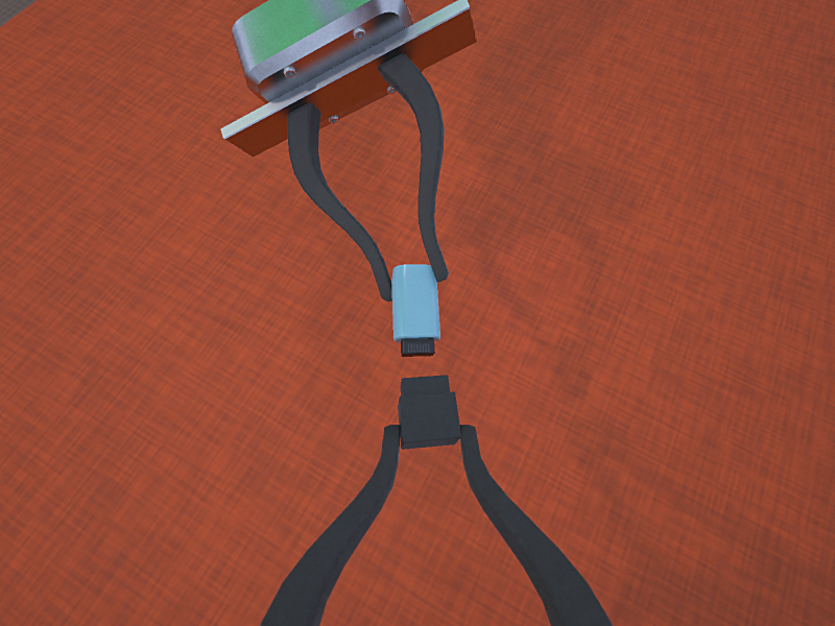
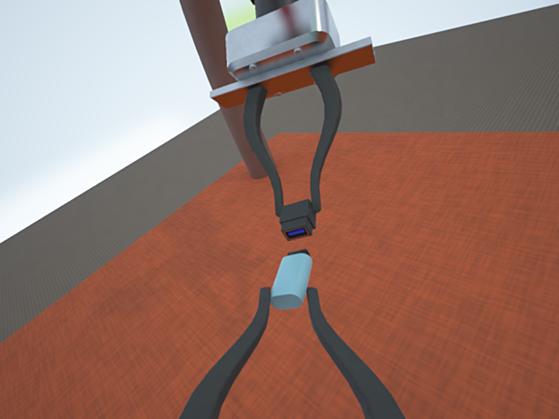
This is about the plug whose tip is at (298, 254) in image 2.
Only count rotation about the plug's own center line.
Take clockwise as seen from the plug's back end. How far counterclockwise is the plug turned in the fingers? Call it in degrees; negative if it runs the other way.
25
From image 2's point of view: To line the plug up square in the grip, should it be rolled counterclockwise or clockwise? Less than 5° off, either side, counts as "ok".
clockwise
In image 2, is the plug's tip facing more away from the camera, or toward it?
away
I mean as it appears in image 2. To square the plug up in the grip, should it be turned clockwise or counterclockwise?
clockwise
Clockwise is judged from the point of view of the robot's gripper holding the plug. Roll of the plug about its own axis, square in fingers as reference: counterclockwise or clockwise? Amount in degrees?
25° counterclockwise
